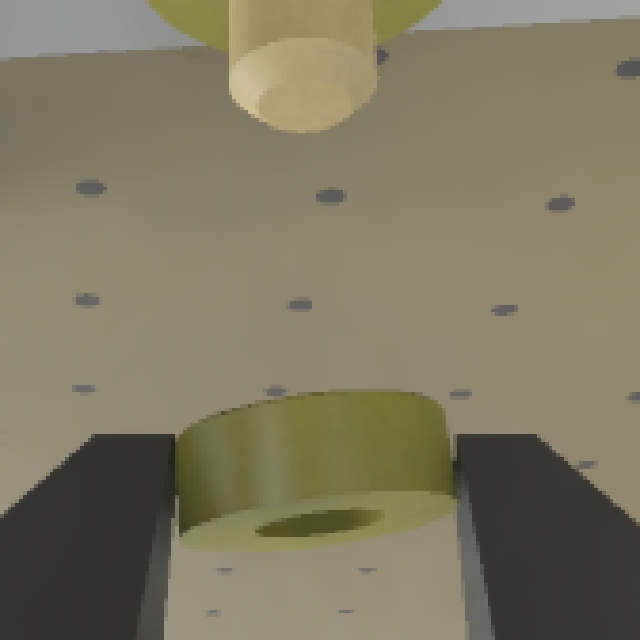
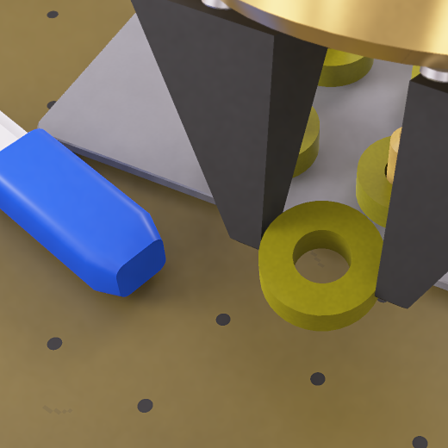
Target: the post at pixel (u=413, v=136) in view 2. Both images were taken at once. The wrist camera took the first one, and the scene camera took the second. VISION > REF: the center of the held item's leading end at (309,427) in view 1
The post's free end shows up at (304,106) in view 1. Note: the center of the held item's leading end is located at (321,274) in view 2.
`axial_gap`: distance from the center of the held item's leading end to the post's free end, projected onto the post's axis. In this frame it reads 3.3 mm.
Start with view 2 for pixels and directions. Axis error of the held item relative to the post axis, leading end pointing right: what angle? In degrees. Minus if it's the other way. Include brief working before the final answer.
Leading end at (321,274)
10 mm back along its center line: (322,248)
If it were straight, that would be at (322,240)
The difference has a component of 0.9 px right
At about 5.88 px/mm, that's 0.9 / 5.88 = 0.2 mm
Its rear end leans asin(0.2 / 10) = 1° that way, so its leading end points left
Answer: -1
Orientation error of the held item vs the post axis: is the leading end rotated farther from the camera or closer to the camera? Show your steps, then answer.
Leading end at (321,274)
10 mm back along its center line: (322,248)
If it were straight, that would be at (322,240)
The difference has a component of 7.8 px closer to the camera
At about 4.75 px/mm, that's 7.8 / 4.75 = 1.6 mm
Its rear end leans asin(1.6 / 10) = 9° that way, so its leading end points farther from the camera
Answer: farther
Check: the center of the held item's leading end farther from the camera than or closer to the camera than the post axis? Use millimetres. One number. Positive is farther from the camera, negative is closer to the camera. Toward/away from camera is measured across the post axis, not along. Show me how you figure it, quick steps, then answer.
View 2: leading end at (321,274), post at (413,136)
View 1: leading end at (309,427), post at (304,106)
Let g be the gap along the axis, d the offset away from view 2's camera, and s the offset to the right in view 2
s ≈ -15.1 mm
In view 2 it looks -26.4 mm out along the axis: 0.68 g + 0.73 d + 0.04 s = -26.4
In view 1 it looks 25.6 mm out along the axis: 0.83 g - 0.52 d - 0.19 s = 25.6
Solving: g = 3.3 mm, d = -38.4 mm
Answer: -38.4
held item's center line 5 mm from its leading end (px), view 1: (316,493)
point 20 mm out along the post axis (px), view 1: (319,443)
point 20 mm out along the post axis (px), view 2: (422,64)
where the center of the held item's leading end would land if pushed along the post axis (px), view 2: (321,284)
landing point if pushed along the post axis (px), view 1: (308,387)
